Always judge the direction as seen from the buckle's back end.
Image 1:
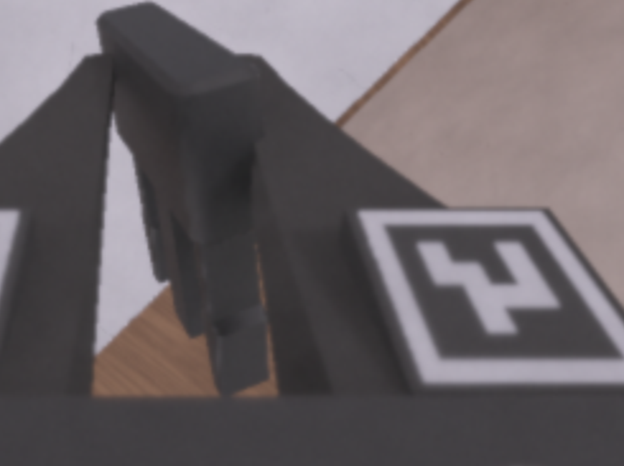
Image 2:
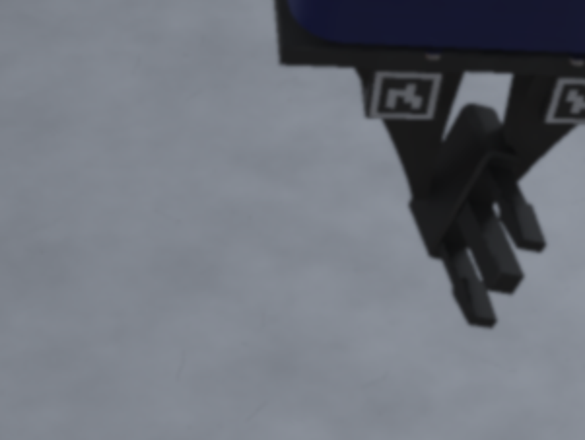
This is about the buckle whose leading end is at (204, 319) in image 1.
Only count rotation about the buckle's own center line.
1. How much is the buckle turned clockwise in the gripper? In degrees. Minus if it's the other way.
-19.0
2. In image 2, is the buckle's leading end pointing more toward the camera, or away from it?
toward
